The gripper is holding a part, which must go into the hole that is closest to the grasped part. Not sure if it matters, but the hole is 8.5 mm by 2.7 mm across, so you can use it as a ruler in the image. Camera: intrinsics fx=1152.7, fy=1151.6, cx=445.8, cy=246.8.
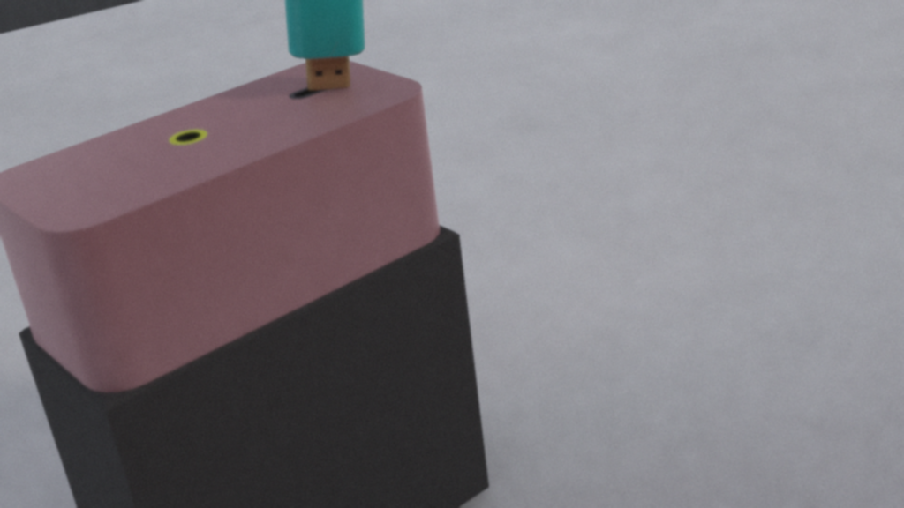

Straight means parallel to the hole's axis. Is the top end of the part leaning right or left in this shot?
Right.
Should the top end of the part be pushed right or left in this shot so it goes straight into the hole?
Left.
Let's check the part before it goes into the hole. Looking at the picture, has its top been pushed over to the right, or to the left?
Right
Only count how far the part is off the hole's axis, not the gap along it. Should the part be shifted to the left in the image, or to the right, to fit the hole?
It should be shifted to the left.
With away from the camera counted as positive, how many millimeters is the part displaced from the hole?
-1.7 mm
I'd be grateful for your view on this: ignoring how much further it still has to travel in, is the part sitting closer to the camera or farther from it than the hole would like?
closer
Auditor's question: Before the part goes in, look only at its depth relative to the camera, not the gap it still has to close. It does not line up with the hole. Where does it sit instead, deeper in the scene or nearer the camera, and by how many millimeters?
Nearer the camera, 1.7 mm
